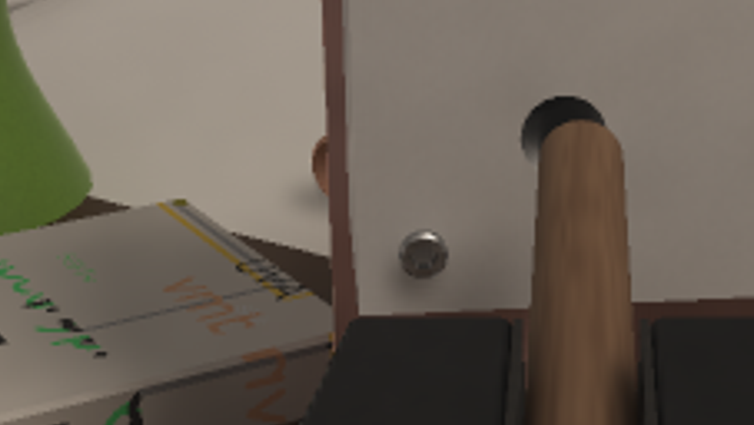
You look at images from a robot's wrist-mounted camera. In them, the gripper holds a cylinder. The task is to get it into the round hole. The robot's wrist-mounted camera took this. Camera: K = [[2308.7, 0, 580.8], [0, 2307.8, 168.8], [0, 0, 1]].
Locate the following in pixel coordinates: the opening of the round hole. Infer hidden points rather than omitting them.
(563, 137)

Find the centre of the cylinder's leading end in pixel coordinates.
(581, 160)

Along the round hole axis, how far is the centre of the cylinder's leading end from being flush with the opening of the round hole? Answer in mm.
8.0 mm

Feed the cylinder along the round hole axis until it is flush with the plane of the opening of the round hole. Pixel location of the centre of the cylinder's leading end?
(568, 128)

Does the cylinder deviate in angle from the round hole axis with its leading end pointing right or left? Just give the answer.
Right

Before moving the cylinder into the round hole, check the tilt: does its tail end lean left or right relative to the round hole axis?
Left

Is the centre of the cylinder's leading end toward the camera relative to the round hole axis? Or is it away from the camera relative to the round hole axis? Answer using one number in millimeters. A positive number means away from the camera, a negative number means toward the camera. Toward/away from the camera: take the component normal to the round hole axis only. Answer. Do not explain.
-0.6

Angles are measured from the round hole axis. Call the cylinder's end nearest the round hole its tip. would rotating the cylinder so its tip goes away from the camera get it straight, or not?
no

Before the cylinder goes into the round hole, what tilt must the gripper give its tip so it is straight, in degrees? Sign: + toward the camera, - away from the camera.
+5°
